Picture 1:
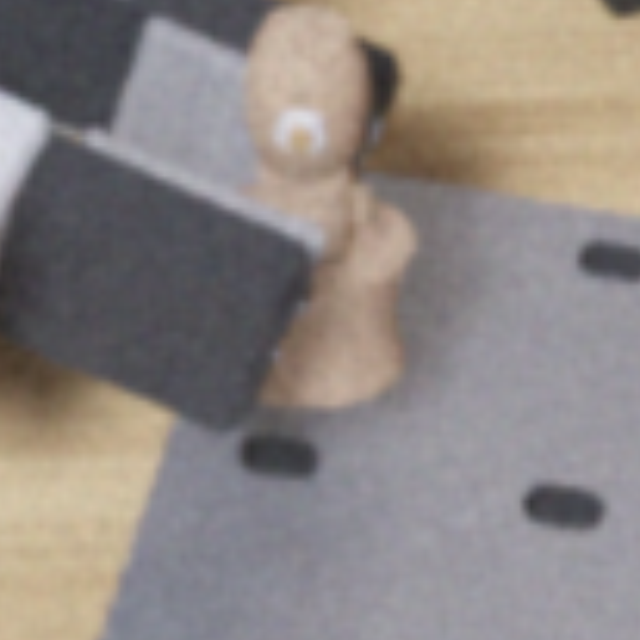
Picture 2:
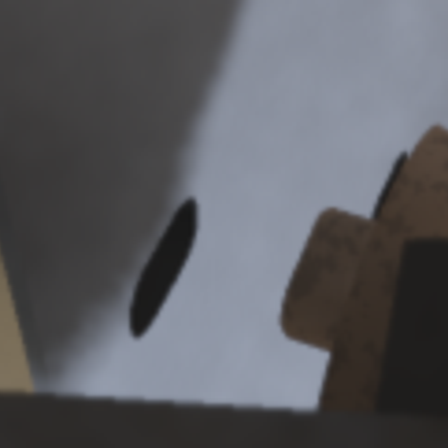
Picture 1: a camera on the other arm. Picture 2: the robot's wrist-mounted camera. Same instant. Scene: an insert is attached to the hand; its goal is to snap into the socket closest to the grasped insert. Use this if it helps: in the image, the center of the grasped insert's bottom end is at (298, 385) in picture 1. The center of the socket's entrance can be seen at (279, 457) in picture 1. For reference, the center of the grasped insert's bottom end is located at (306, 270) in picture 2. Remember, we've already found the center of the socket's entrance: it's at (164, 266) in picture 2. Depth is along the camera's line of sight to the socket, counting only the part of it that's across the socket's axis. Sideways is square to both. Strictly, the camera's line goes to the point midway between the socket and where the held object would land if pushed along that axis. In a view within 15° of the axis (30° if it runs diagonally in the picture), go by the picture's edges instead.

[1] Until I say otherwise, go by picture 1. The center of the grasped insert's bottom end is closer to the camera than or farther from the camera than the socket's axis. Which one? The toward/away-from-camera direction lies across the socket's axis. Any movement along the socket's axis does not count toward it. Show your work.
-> Picture 1: leading end at (298, 385), socket at (279, 457)
Picture 2: leading end at (306, 270), socket at (164, 266)
Let g be the gap along the axis, d the offset away from picture 1's camera, and s the offset to the right in picture 1
s ≈ 1.8 mm
In picture 1 it looks 6.9 mm out along the axis: 0.64 g + 0.77 d = 6.9
In picture 2 it looks 7.9 mm out along the axis: 0.94 g - 0.34 d + 0.09 s = 7.9
Solving: g = 8.8 mm, d = 1.6 mm
Answer: farther
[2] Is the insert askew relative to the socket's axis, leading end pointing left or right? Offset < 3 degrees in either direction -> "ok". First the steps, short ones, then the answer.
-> Leading end at (298, 385)
30 mm back along its center line: (304, 161)
If it were straight, that would be at (299, 159)
The difference has a component of 5.3 px right
At about 11.51 px/mm, that's 5.3 / 11.51 = 0.5 mm
Its back end leans asin(0.5 / 30) = 1° that way, so its leading end points left
Answer: ok
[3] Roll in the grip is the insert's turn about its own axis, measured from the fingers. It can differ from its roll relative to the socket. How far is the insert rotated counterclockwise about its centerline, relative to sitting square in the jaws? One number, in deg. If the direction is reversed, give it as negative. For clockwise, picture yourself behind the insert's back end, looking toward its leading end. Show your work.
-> Across its leading end, its midline runs from (260, 382) to (335, 388)
Square in the fingers, that would run from (262, 375) to (333, 394)
So it's rolled about 14° counterclockwise
Answer: 14
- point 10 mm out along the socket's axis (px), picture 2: (314, 317)
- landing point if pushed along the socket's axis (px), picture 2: (173, 226)
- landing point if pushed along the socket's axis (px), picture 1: (297, 445)
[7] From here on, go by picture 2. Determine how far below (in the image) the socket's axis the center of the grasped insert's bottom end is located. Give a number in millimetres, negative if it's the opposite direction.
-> -2.2
